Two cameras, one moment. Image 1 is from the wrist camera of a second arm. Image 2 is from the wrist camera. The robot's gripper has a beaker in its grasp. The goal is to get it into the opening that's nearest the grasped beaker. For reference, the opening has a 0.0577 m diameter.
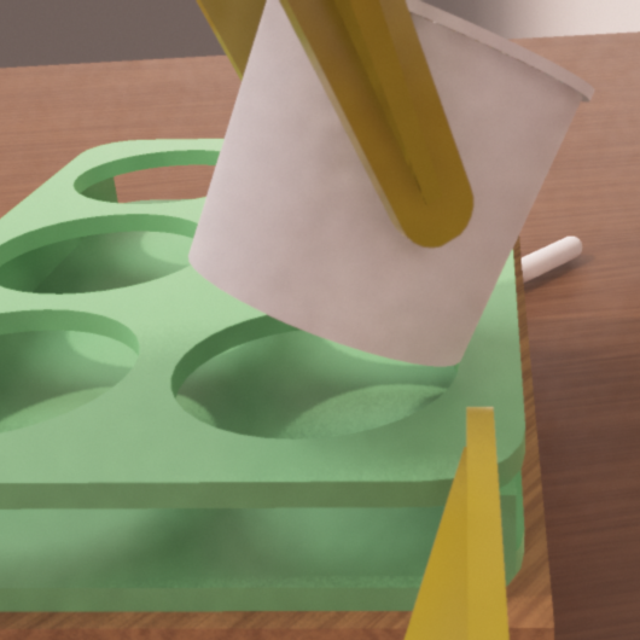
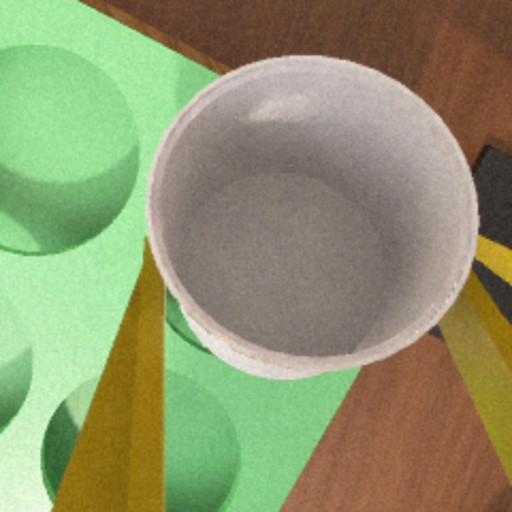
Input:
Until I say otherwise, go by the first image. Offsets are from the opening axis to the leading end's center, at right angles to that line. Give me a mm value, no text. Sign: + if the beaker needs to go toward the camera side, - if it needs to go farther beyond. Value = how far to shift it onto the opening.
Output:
-5.6
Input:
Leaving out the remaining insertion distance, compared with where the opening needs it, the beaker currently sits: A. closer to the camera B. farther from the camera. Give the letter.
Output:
A
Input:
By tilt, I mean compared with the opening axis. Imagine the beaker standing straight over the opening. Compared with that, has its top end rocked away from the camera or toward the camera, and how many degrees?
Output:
Away from the camera, 11 degrees.
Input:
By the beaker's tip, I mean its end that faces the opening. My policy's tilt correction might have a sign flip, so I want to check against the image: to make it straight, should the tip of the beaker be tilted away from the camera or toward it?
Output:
The tip should be tilted away from the camera.
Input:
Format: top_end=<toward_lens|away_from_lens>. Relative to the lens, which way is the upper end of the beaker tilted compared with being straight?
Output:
top_end=away_from_lens
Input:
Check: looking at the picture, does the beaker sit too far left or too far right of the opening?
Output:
Too far right
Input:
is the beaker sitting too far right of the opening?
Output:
yes
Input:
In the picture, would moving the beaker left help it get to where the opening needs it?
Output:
Yes
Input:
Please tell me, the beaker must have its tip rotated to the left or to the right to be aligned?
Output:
To the right.
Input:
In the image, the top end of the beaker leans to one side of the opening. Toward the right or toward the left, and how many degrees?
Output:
Toward the right, 25°
